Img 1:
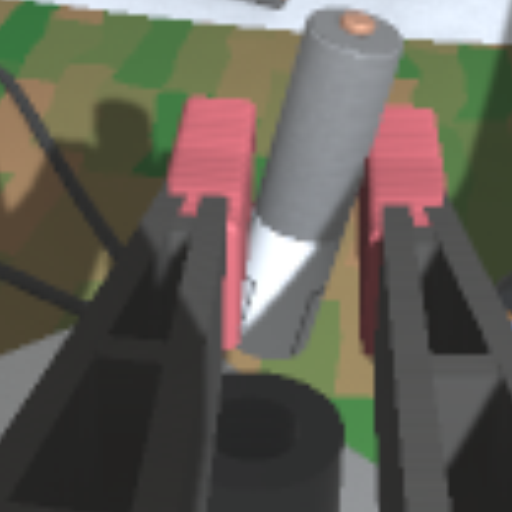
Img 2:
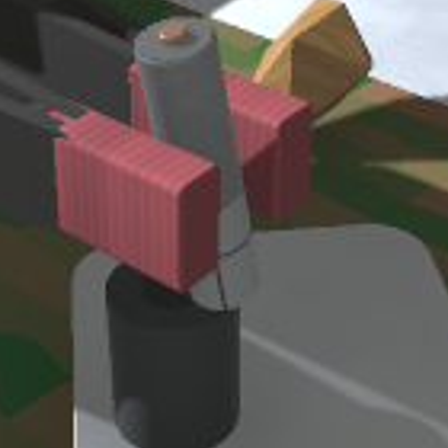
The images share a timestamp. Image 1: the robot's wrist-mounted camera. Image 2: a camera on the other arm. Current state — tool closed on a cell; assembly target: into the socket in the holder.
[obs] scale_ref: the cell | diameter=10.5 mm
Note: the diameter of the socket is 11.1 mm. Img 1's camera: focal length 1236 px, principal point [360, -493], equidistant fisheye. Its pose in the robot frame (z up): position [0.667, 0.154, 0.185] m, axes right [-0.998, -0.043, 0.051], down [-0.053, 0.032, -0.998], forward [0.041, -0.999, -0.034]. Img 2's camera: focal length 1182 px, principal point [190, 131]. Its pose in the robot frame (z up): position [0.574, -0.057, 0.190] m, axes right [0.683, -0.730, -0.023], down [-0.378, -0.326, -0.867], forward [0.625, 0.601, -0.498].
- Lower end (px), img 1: [264, 333]
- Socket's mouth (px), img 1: [251, 428]
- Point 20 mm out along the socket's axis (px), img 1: [253, 300]
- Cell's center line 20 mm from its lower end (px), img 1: [302, 207]
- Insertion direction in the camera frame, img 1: [-0.05, 1.00, 0.03]
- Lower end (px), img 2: [224, 285]
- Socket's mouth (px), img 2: [172, 286]
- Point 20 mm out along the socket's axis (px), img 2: [167, 177]
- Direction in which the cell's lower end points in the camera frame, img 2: [0.16, 0.78, 0.61]
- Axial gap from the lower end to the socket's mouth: 5.9 mm
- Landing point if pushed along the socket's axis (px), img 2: [225, 317]
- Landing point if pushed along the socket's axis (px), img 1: [263, 367]
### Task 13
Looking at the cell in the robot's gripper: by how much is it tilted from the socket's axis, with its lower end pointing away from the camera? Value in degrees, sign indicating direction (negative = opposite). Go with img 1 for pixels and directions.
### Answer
1
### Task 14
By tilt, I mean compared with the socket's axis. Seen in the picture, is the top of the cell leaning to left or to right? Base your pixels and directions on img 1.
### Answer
right
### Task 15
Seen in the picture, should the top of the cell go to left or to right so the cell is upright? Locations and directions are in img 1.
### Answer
left
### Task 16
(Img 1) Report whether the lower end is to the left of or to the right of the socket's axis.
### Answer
Right
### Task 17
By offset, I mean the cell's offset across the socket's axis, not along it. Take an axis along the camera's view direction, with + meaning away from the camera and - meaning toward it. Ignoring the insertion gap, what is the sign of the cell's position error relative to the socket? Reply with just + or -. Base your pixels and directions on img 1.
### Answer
+
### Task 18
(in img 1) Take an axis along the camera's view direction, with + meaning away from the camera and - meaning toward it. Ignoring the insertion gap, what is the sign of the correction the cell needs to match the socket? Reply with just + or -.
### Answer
-
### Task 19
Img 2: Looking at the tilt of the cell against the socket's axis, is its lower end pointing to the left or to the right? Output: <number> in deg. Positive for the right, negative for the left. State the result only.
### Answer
8
